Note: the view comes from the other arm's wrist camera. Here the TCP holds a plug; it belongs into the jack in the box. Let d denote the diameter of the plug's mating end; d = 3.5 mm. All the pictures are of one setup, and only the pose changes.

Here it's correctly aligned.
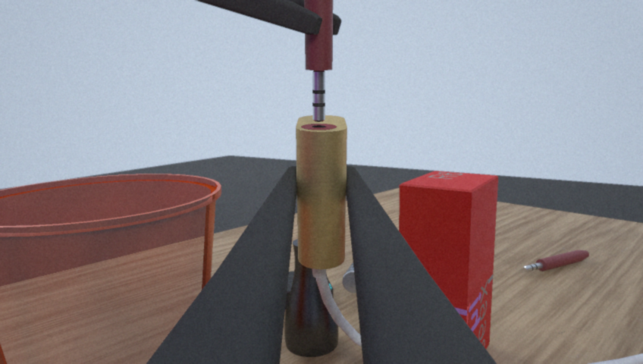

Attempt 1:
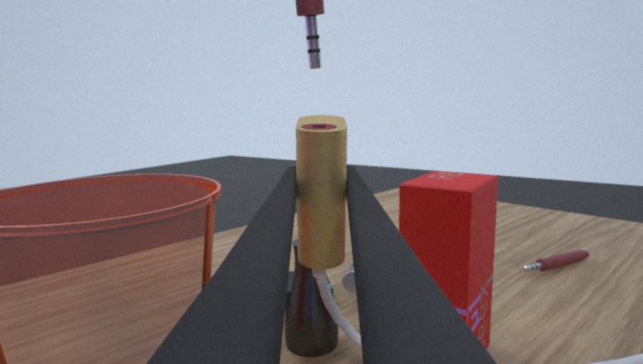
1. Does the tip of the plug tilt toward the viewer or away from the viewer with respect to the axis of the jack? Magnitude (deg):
toward, 1°
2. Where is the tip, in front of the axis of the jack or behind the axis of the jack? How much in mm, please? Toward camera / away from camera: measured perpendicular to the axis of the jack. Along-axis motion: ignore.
behind, 2.8 mm
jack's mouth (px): [318, 126]
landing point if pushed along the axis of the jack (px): [315, 125]
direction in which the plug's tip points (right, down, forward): [0.09, 0.95, 0.28]
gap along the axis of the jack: 15.7 mm

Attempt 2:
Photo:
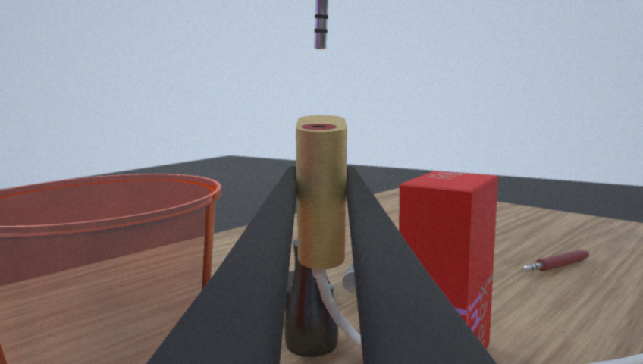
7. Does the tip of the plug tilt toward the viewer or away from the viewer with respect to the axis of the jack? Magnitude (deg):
away, 2°
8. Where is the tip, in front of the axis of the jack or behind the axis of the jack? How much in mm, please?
behind, 1.3 mm
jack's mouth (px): [318, 126]
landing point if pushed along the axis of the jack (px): [320, 125]
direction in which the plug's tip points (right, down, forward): [-0.05, 0.94, 0.34]
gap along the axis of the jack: 20.9 mm

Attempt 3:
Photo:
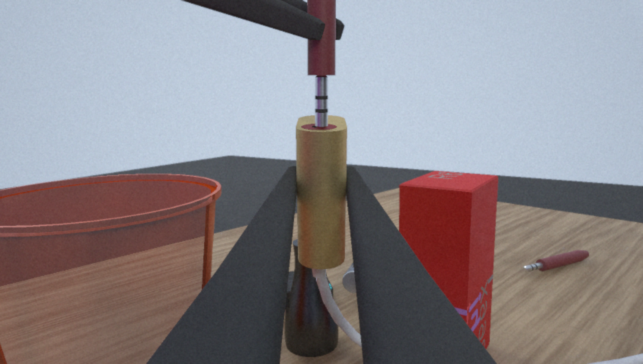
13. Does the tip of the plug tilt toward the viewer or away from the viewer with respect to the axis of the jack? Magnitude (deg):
toward, 3°
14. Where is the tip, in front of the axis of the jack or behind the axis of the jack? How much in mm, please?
in front, 2.5 mm
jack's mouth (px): [318, 126]
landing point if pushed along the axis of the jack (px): [321, 128]
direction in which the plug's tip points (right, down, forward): [0.00, 0.97, 0.24]
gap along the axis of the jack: 0.2 mm

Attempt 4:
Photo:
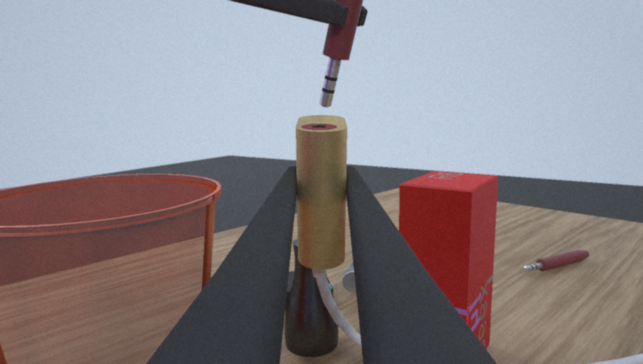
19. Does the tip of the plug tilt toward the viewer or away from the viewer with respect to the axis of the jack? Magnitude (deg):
away, 8°
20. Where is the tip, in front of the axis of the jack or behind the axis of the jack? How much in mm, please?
behind, 2.8 mm
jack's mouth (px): [318, 126]
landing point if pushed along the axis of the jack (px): [324, 124]
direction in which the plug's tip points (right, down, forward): [-0.21, 0.88, 0.42]
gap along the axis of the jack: 5.4 mm
